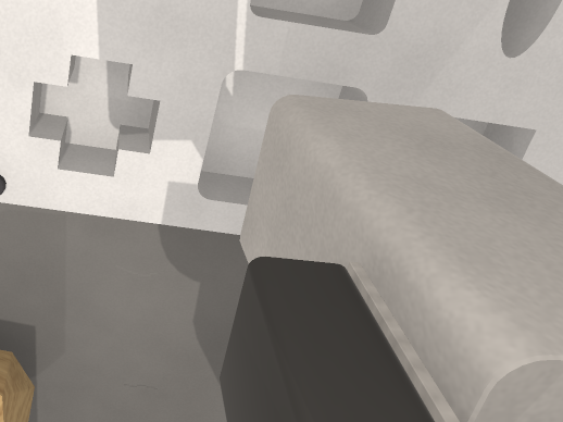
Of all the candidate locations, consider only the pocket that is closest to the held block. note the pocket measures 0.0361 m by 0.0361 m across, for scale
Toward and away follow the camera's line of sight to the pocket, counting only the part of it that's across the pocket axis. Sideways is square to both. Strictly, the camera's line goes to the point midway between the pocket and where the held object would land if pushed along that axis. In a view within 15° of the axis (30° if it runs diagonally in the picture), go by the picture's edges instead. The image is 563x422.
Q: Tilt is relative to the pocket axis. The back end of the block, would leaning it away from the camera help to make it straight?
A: No
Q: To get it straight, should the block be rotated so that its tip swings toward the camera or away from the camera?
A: Away from the camera
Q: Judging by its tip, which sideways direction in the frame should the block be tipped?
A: Right
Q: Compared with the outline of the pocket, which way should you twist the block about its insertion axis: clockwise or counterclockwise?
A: Twist it clockwise.
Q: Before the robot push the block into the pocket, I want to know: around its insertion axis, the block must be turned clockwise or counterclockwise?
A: Clockwise
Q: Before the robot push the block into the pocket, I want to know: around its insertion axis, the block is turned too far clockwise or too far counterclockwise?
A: Too far counterclockwise
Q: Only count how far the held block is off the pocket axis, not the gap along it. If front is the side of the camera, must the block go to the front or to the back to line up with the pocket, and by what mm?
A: To the back, 1 mm.
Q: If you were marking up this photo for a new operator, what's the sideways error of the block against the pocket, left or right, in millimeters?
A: Right, 6 mm
